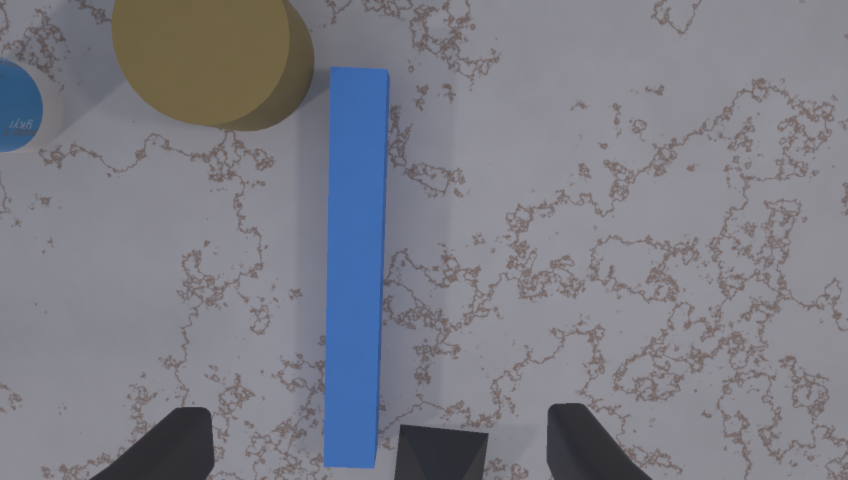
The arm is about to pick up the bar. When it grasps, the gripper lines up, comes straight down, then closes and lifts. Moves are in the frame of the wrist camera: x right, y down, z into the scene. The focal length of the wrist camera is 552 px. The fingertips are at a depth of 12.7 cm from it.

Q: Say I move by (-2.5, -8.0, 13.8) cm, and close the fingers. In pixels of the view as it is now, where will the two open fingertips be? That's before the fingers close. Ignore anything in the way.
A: (270, 170) and (430, 168)

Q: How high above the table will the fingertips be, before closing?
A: 0.9 cm

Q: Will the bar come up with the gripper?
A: Yes.

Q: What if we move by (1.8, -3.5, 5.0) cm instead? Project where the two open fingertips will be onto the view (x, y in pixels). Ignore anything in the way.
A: (328, 276) and (568, 273)

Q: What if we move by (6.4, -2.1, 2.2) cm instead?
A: (481, 331) and (765, 328)

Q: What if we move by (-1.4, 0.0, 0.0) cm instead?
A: (151, 439) and (485, 436)
